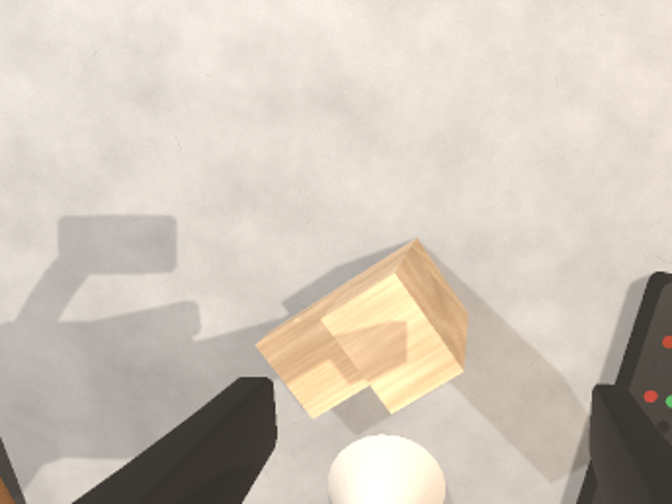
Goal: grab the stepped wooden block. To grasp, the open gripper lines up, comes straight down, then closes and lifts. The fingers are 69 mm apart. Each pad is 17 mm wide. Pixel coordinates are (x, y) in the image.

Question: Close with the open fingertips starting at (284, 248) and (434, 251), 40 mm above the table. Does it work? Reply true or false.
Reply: false
